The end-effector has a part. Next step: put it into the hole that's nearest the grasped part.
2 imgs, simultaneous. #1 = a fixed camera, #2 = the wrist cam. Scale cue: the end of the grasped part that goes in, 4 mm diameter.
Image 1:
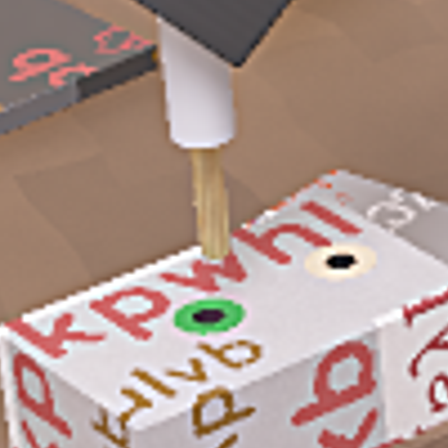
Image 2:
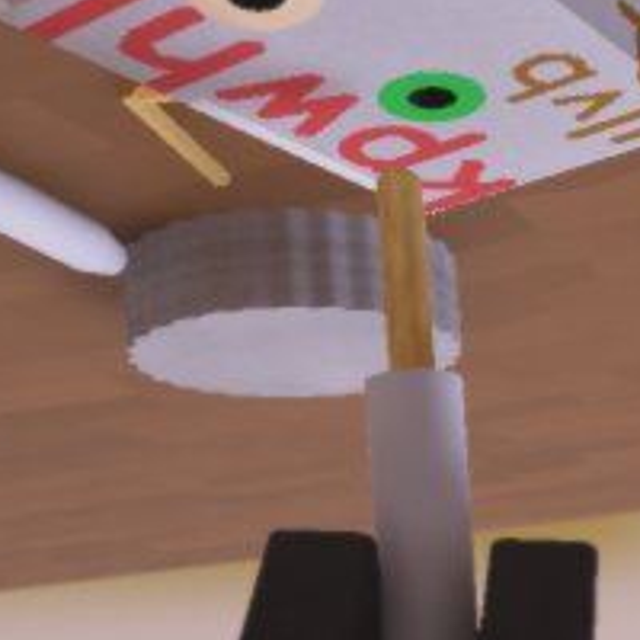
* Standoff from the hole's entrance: 7 mm

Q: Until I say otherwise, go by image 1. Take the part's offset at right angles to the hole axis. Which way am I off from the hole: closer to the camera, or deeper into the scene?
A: Deeper into the scene.

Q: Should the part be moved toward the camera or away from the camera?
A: toward the camera
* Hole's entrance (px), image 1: (209, 316)
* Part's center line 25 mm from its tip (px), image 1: (198, 84)
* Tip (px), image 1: (216, 254)

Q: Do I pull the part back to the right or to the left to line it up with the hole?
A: left

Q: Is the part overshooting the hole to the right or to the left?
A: right
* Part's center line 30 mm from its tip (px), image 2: (422, 519)

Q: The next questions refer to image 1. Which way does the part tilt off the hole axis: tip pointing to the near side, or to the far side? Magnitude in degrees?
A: 0°
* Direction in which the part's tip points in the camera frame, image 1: [0.04, 0.87, 0.49]
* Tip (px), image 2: (398, 174)
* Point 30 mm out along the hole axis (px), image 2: (456, 437)
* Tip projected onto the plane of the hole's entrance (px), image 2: (392, 90)
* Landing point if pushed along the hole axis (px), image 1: (222, 303)
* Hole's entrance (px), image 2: (432, 97)
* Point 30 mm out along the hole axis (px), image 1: (186, 113)
